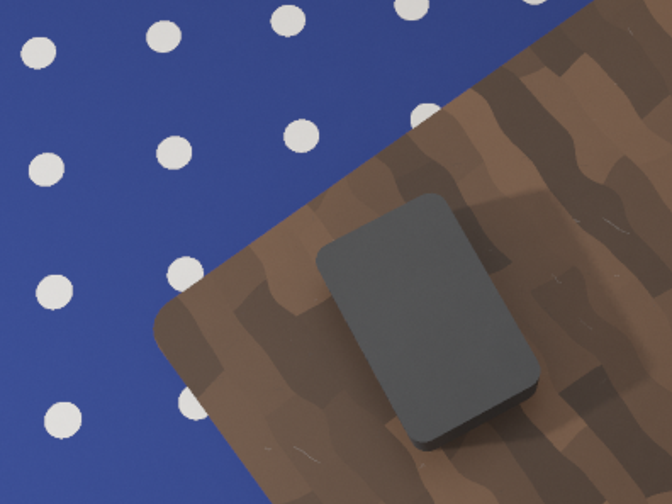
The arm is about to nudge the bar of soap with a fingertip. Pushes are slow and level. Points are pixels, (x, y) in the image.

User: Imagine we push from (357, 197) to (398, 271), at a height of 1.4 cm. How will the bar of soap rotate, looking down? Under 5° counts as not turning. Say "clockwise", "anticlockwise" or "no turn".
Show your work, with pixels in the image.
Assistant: In the image, it goes mostly down.
The center of mass is at (428, 323).
The push's line passes through the center of mass.
Pushing down, through the center of mass, slides it with almost no turn.
Answer: no turn
